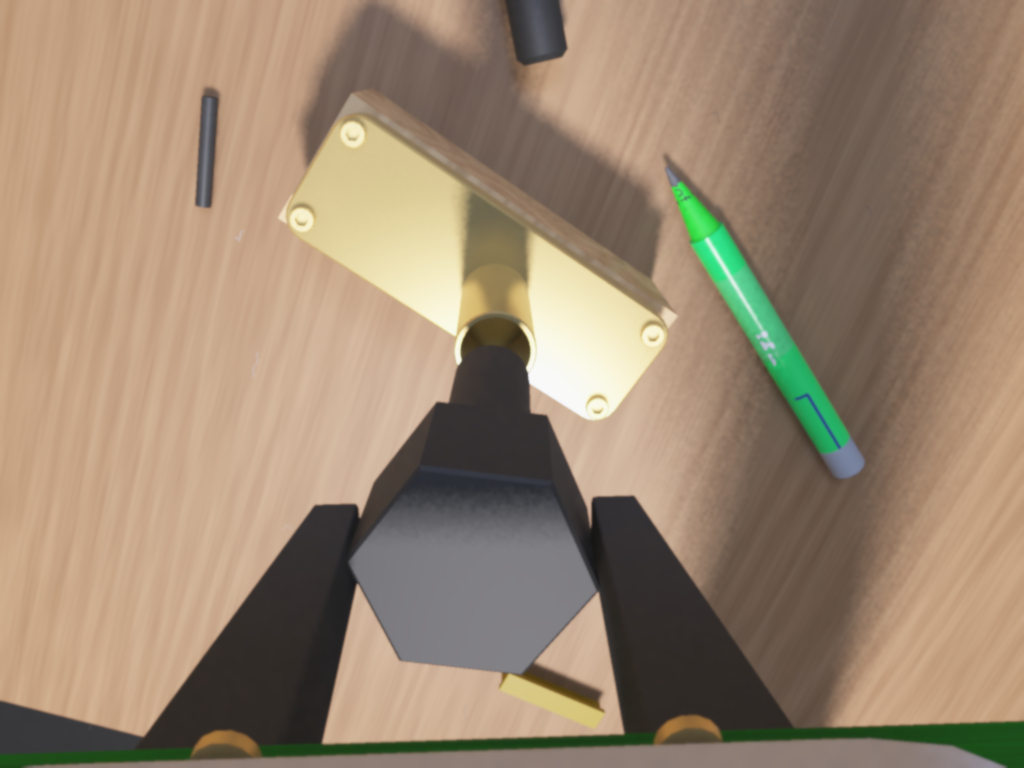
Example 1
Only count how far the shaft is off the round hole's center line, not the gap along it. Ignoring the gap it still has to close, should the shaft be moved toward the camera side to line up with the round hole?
Yes
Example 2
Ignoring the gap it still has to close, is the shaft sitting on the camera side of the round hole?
No
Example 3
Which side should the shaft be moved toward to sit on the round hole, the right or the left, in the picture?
right
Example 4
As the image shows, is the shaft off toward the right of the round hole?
No
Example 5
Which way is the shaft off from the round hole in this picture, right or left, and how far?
Left, 0.7 mm
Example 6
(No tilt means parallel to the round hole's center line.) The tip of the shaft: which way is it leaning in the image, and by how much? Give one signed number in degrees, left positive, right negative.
-1.7°
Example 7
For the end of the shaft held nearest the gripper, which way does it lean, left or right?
left
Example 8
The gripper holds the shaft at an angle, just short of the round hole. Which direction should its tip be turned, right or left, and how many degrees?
Left, 1.7 degrees
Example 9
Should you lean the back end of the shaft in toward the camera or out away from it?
away
